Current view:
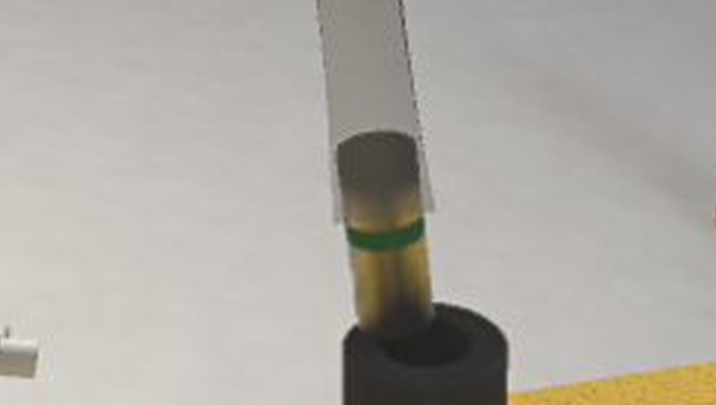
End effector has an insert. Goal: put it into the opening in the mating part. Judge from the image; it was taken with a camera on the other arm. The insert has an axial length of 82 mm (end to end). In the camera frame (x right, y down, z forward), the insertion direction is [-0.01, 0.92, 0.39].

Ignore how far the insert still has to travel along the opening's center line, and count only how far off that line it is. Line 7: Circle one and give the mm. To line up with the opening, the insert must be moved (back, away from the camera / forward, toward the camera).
Forward, toward the camera, 3 mm
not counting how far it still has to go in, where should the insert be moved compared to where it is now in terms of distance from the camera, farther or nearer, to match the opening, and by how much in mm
nearer, 3 mm
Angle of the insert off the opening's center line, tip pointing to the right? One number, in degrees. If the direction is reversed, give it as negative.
6
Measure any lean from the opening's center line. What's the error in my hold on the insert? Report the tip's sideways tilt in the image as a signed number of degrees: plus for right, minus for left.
6°
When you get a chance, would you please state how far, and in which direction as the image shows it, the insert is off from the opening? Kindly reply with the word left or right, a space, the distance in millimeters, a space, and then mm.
left 2 mm
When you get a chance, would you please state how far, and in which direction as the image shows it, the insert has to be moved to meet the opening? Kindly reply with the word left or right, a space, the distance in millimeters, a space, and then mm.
right 2 mm
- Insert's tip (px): (395, 319)
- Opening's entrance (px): (425, 341)
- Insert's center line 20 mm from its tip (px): (369, 88)
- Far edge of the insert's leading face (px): (396, 299)
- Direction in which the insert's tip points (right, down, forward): [0.09, 0.91, 0.40]
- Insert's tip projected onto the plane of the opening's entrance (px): (395, 324)
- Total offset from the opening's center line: 3 mm
